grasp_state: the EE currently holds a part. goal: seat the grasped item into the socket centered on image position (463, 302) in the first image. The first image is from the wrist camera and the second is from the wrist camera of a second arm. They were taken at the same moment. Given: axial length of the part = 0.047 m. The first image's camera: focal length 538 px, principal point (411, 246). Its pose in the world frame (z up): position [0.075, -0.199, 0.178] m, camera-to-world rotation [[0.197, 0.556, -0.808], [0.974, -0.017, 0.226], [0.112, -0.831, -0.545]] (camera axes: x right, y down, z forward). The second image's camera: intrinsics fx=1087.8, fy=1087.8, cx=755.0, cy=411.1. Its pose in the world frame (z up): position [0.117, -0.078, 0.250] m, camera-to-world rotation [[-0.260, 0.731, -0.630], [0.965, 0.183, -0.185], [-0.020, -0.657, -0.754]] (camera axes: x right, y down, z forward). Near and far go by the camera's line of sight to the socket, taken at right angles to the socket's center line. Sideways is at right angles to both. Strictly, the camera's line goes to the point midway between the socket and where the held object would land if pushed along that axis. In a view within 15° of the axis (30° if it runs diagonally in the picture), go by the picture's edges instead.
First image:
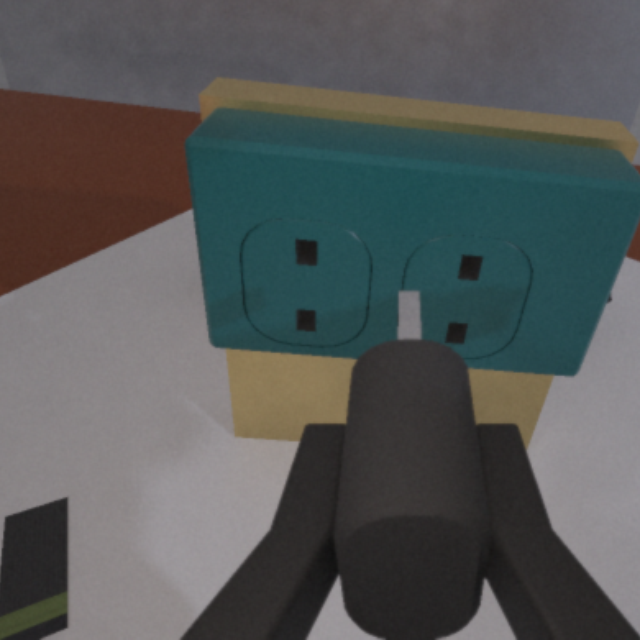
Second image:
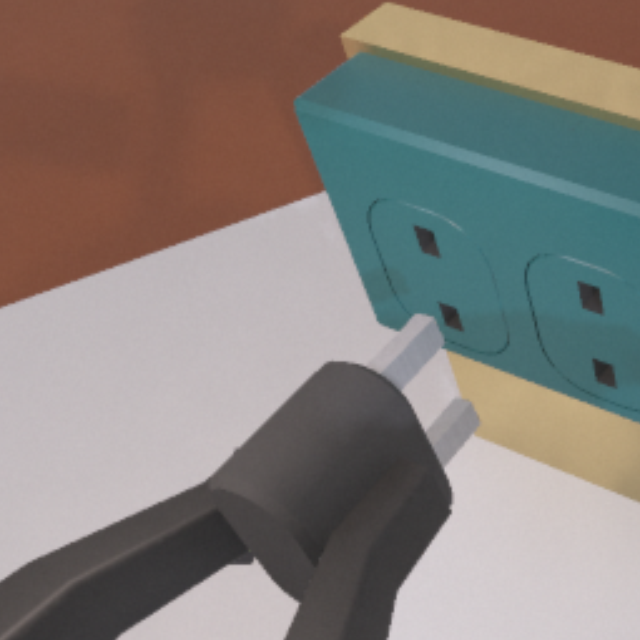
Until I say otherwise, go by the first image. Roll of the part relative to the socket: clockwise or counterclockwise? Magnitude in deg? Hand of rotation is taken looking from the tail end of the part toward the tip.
Counterclockwise, 6.4°

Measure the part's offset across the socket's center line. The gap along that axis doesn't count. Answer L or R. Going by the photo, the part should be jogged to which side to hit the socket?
R

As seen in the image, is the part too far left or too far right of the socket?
Too far left

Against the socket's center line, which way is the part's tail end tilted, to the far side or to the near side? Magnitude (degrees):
Far side, 0.1°

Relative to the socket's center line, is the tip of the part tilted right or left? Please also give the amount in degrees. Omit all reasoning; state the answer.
Left, 0.8°

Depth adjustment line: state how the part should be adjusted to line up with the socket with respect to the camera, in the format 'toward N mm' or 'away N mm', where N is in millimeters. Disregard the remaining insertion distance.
away 11.4 mm

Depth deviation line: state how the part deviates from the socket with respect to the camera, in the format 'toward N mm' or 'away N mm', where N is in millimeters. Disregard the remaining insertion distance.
toward 11.4 mm

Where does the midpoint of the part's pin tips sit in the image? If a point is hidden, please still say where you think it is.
(409, 343)

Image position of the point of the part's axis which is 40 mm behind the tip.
(411, 532)

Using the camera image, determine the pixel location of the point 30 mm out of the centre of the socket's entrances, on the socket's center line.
(474, 390)

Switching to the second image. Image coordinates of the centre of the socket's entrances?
(597, 337)

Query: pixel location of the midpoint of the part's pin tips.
(452, 369)

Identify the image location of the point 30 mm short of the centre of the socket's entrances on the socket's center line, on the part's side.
(514, 438)

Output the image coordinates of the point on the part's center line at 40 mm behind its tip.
(311, 525)

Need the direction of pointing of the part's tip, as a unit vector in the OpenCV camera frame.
[0.43, -0.68, 0.59]

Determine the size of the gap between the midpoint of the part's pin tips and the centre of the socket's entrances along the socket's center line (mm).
26.3 mm

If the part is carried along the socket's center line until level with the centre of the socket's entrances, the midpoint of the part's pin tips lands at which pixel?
(530, 284)

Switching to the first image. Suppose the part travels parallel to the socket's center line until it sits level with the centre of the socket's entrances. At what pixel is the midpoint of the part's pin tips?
(409, 269)
